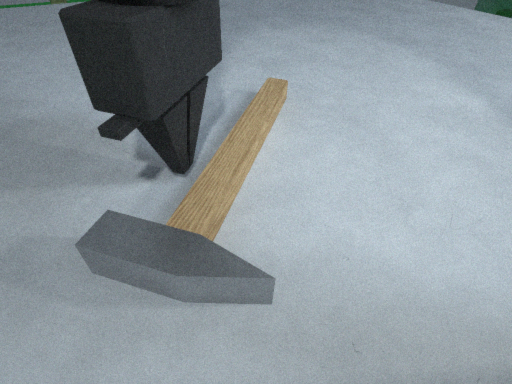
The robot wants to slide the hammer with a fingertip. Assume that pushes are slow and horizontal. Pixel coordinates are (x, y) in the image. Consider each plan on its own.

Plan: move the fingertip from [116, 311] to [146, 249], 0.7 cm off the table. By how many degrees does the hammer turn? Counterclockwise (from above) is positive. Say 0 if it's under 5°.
-10

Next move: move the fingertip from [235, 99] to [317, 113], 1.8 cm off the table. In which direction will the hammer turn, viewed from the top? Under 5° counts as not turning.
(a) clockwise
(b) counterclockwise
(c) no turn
a
